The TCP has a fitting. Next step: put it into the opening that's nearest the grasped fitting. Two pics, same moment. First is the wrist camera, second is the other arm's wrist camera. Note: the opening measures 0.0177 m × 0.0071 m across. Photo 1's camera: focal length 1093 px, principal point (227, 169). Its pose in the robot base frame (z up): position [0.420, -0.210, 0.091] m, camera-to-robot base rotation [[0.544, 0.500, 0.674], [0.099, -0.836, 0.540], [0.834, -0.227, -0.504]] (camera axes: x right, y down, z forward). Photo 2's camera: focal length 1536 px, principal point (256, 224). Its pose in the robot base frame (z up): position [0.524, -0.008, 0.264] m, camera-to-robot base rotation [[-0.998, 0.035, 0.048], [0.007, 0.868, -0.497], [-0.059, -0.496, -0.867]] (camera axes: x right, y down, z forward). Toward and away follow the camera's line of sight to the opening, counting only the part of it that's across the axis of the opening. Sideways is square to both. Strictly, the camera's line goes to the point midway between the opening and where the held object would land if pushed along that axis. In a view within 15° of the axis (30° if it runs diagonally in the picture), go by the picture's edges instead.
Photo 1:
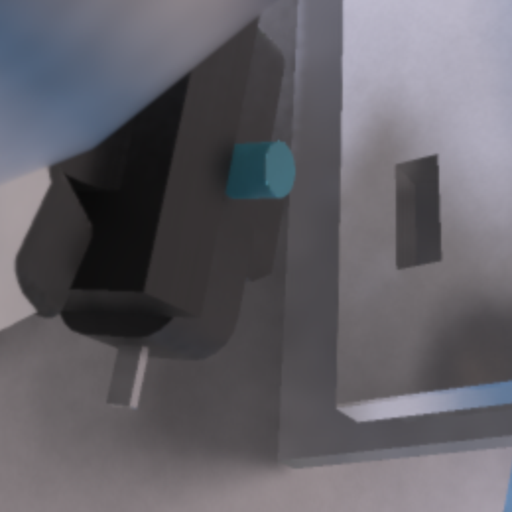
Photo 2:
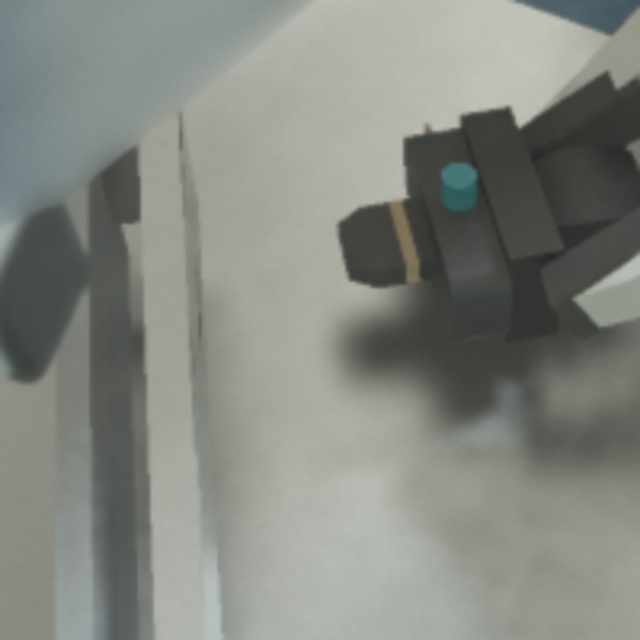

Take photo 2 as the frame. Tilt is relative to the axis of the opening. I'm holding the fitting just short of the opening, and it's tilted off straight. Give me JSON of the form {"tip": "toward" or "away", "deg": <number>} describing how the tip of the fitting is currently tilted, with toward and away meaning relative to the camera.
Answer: {"tip": "toward", "deg": 3}
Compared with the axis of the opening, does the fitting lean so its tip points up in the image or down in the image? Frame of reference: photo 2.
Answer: Down
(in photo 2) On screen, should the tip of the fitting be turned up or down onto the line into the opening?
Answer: up
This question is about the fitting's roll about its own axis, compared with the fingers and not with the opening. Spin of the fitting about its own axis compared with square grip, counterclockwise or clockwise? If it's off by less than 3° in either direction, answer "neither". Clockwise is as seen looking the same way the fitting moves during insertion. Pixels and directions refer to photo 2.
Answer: Counterclockwise
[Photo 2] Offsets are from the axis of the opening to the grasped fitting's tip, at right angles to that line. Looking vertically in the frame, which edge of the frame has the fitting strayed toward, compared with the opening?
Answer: The top edge
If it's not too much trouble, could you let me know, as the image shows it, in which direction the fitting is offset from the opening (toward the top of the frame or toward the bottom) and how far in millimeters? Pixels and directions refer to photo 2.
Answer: Toward the top of the frame, 7.4 mm
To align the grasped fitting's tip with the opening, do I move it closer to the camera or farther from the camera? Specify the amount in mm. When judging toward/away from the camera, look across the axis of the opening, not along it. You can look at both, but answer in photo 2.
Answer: 14.5 mm closer
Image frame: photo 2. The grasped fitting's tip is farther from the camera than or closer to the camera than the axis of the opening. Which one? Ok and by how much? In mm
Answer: 14.5 mm farther
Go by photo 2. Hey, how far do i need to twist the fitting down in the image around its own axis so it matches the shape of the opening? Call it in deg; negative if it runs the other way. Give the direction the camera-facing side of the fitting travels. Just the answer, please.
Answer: 12
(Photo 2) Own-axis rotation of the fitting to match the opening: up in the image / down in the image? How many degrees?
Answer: 12° down
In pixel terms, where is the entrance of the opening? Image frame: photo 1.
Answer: (417, 210)
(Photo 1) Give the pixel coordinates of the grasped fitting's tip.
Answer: (267, 233)
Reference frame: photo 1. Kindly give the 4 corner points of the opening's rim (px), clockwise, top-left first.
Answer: (395, 164), (438, 153), (441, 261), (396, 270)
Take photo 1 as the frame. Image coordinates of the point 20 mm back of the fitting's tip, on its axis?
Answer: (176, 177)
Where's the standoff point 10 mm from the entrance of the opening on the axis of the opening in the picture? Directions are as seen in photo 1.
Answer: (387, 180)
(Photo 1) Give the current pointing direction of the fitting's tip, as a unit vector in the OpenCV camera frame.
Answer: [0.55, 0.36, 0.75]
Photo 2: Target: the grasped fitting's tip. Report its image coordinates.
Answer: (342, 251)
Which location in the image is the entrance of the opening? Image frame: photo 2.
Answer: (199, 306)
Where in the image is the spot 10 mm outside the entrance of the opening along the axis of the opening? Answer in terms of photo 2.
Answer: (257, 301)
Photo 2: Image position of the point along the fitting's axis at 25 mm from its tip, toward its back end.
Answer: (479, 227)
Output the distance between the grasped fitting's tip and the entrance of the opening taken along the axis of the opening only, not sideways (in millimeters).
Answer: 25.5
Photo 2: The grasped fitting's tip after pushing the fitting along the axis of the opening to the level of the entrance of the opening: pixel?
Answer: (200, 264)
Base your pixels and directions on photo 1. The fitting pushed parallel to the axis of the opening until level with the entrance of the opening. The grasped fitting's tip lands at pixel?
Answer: (359, 305)
